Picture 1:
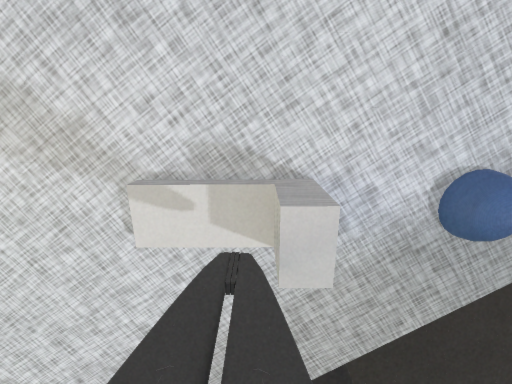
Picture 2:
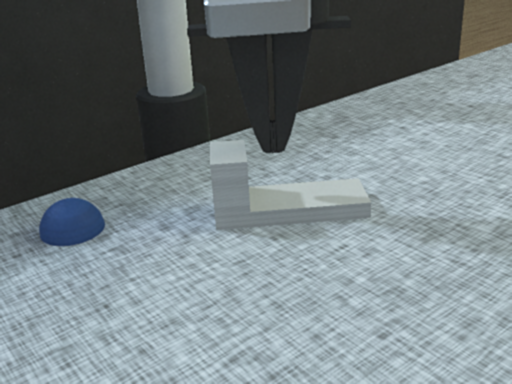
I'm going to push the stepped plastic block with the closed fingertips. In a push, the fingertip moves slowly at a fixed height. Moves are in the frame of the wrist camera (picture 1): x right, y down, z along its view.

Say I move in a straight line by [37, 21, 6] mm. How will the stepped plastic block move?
It slides, and turns counterclockwise by about 10° (seen from above).
